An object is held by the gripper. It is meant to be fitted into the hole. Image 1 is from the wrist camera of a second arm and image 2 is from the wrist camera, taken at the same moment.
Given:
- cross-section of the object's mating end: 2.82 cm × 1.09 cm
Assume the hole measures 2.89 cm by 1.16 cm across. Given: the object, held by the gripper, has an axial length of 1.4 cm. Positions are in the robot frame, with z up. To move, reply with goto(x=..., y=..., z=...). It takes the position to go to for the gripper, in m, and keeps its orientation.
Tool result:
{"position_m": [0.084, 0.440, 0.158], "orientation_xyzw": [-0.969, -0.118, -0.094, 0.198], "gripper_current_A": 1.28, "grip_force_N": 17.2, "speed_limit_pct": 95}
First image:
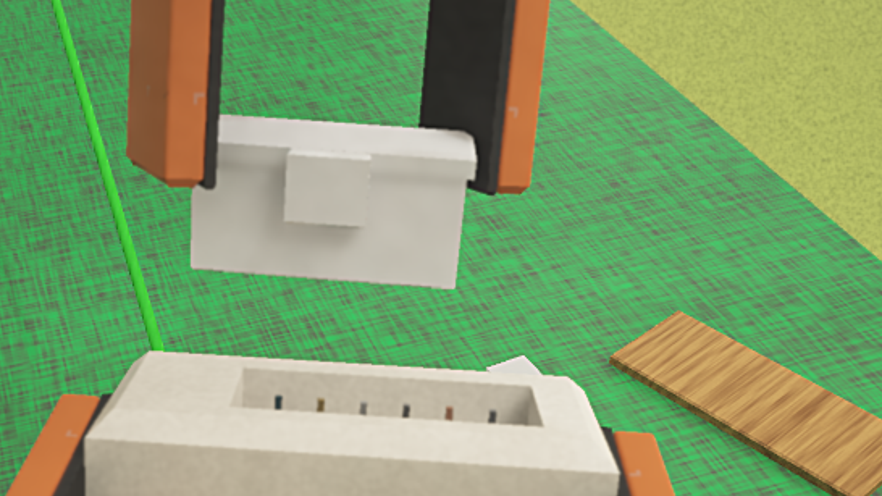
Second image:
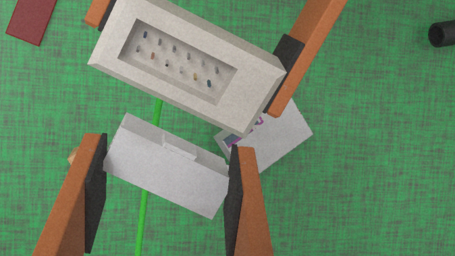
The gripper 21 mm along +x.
goto(x=0.105, y=0.440, z=0.158)

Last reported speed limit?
95%
